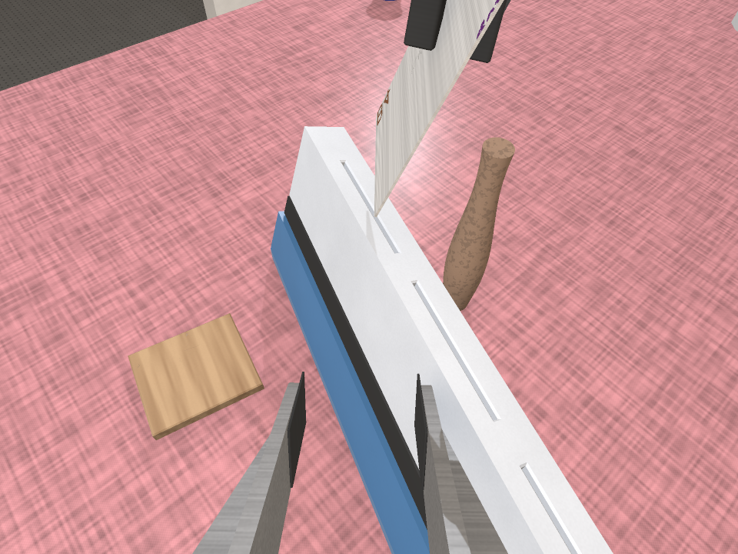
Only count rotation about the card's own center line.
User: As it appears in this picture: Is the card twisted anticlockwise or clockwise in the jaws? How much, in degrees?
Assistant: Anticlockwise, 16.4 degrees
